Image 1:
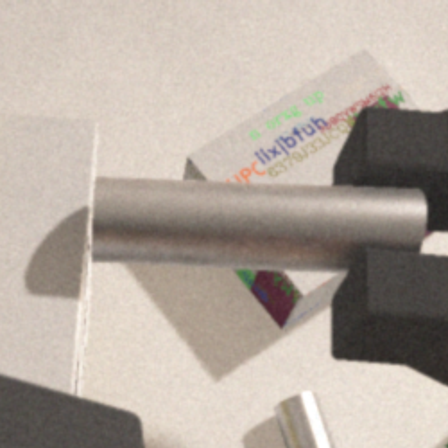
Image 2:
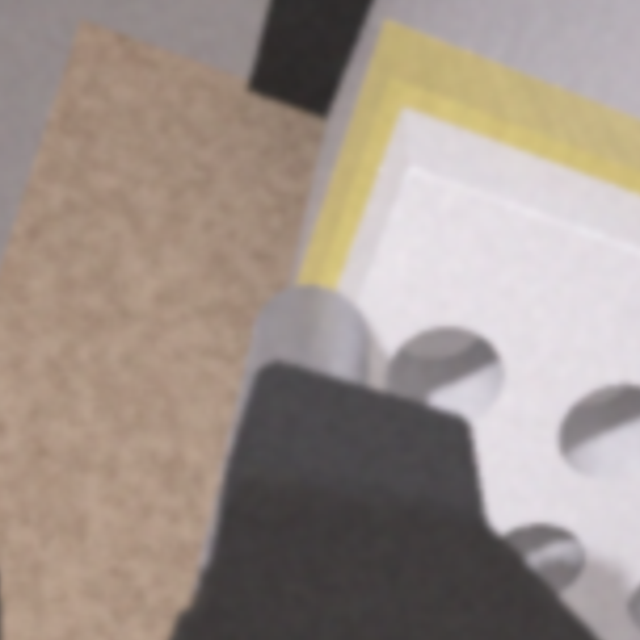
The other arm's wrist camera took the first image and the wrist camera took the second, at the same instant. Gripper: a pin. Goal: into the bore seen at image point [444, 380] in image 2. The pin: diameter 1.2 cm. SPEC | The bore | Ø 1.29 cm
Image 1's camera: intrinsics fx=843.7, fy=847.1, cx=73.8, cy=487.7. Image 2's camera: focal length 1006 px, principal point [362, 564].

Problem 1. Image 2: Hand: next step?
Shift the pin 14 mm right and 6 mm away from the camera. Then guide it straight in.
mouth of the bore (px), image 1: [86, 273]
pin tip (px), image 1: [93, 219]
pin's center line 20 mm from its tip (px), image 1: [230, 225]
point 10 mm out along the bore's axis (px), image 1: [147, 278]
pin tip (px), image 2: [311, 338]
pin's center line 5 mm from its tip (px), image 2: [308, 361]
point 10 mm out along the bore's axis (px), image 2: [451, 431]
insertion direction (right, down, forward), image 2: [0.00, -0.66, 0.75]
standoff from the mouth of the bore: 1 mm
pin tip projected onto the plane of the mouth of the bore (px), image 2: [311, 335]
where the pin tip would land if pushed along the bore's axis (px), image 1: [88, 219]

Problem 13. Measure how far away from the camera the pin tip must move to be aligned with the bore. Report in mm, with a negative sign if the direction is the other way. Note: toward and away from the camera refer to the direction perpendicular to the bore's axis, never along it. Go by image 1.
13
